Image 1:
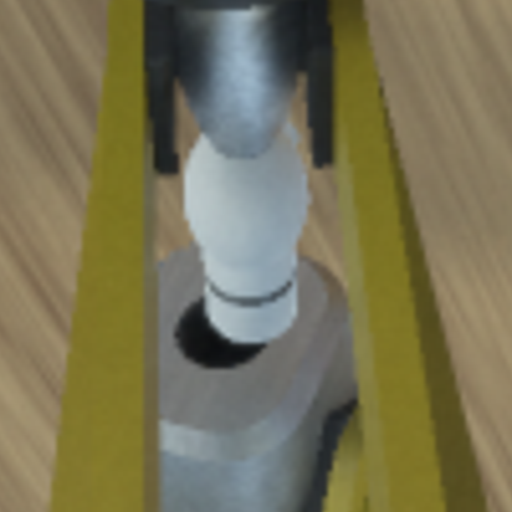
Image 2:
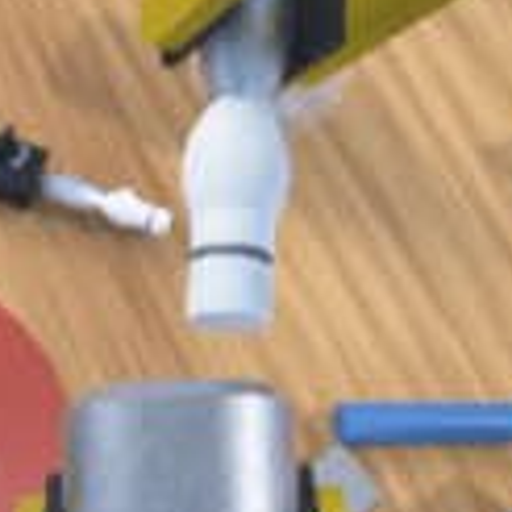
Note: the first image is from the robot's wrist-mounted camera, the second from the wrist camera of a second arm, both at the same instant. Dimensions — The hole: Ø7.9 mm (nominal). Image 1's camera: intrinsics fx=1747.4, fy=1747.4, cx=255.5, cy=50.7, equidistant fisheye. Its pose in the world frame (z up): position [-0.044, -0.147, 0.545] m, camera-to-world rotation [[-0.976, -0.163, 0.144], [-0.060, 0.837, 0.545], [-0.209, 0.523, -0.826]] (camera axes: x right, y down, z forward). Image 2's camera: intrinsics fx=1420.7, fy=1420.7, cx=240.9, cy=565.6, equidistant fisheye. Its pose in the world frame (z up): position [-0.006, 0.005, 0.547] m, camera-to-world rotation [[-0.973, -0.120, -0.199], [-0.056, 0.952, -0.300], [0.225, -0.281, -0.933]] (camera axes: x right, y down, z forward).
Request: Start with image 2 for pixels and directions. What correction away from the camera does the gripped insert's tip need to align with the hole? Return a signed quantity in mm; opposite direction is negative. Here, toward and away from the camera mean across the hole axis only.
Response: 1.7
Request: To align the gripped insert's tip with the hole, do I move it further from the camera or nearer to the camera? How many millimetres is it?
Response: 1.7 mm further
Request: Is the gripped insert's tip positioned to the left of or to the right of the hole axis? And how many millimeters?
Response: 4.4 mm right
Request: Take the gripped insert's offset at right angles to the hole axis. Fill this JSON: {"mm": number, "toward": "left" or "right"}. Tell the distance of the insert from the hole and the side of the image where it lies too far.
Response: {"mm": 4.4, "toward": "right"}
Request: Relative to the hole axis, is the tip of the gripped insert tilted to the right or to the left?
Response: left
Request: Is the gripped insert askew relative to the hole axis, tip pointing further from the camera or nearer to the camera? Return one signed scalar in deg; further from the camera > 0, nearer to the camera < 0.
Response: -3
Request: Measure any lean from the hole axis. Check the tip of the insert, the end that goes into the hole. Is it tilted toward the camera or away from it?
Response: Toward the camera
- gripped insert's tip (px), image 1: (252, 309)
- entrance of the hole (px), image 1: (224, 329)
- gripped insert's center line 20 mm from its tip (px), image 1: (243, 140)
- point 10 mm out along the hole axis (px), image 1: (206, 256)
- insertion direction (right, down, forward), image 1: [0.13, 0.72, 0.68]
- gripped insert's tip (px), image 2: (228, 322)
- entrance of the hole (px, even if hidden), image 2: (181, 402)
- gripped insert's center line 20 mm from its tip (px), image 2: (239, 114)
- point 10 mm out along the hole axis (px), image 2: (177, 292)
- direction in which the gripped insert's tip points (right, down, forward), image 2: [-0.05, 0.99, -0.11]
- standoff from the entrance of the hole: 6.6 mm
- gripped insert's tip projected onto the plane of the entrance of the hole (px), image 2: (231, 396)
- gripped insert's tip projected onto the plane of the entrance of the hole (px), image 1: (262, 357)
